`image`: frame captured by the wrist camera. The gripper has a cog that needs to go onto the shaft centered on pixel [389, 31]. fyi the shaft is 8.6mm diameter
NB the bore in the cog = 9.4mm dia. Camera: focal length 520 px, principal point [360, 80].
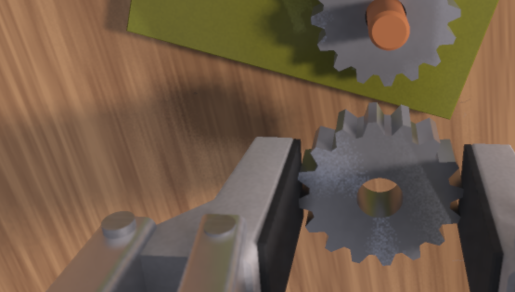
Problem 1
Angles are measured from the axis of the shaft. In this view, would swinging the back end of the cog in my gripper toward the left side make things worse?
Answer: Yes
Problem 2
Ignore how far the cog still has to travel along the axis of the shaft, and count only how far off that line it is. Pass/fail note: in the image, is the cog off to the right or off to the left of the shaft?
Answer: Off to the left
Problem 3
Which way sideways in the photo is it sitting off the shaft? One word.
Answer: left
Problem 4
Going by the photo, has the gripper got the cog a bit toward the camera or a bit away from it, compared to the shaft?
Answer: A bit away from the camera, 29.9 mm.
